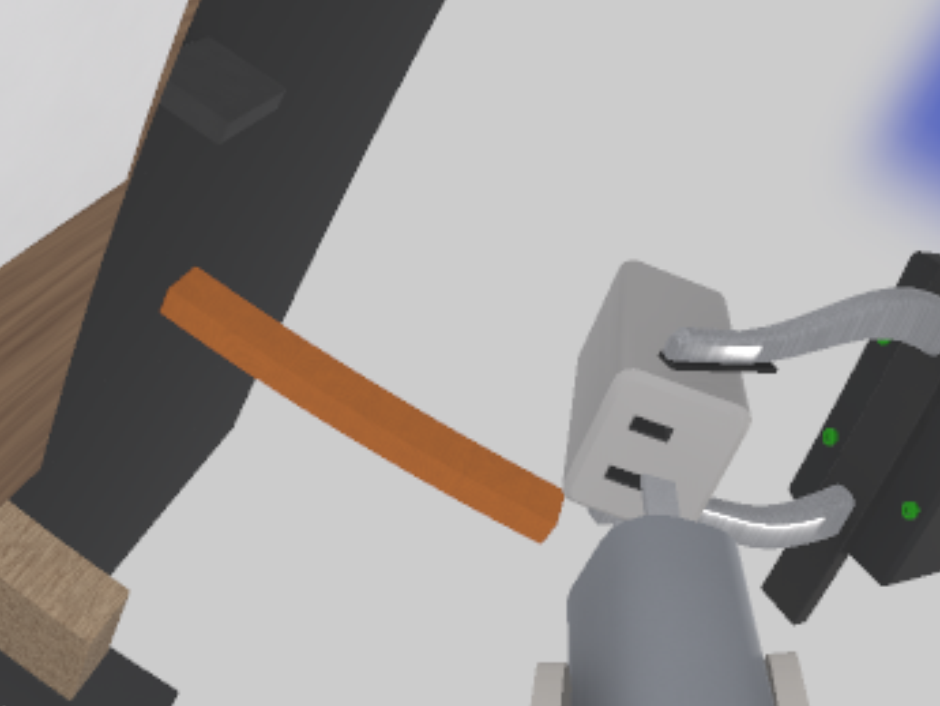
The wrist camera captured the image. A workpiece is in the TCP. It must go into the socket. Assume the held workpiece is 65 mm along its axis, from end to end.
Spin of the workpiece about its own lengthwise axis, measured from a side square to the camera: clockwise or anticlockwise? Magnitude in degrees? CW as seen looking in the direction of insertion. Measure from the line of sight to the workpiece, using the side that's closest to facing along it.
29° clockwise
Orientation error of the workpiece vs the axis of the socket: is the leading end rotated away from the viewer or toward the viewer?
Toward
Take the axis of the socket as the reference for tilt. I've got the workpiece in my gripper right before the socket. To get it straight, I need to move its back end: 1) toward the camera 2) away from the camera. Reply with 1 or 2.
1
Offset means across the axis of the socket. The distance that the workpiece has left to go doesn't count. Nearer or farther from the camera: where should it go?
nearer
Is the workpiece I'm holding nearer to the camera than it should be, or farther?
It's farther than it should be.
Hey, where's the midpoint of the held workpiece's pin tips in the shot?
x=642, y=502
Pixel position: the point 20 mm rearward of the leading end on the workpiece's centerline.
x=651, y=578
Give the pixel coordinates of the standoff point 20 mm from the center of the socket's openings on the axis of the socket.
x=638, y=511
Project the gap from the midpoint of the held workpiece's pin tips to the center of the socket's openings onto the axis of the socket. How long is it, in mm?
14.4 mm
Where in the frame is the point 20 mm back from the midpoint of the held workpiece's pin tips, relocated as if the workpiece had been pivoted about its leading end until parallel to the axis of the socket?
x=643, y=567
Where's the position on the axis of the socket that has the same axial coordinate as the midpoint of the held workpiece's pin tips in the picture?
x=638, y=494
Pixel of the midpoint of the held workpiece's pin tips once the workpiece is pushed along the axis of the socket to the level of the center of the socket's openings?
x=642, y=462
